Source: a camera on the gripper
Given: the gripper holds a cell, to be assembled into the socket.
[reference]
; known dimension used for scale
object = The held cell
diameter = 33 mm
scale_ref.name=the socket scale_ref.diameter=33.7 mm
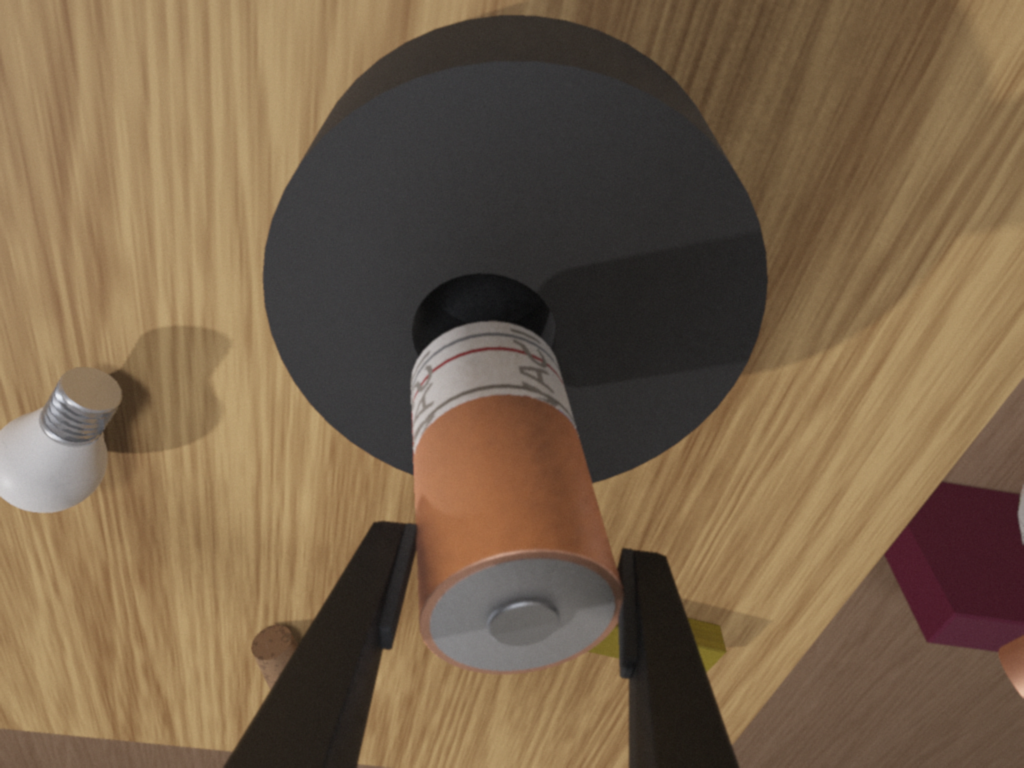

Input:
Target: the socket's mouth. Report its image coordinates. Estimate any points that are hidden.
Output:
(484, 336)
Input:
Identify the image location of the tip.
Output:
(485, 382)
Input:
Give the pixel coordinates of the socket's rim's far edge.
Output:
(481, 392)
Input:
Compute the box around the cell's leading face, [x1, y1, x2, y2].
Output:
[411, 320, 558, 437]
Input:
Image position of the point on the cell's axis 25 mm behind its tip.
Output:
(498, 461)
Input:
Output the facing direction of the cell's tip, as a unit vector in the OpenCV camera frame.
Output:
[-0.13, -0.62, 0.78]
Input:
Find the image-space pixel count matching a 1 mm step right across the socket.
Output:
4.3
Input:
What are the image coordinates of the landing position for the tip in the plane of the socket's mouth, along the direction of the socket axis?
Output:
(487, 348)
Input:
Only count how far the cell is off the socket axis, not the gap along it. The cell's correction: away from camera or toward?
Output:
Toward the camera.
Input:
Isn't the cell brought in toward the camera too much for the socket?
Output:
No
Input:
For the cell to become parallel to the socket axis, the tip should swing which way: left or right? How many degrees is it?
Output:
7 deg right
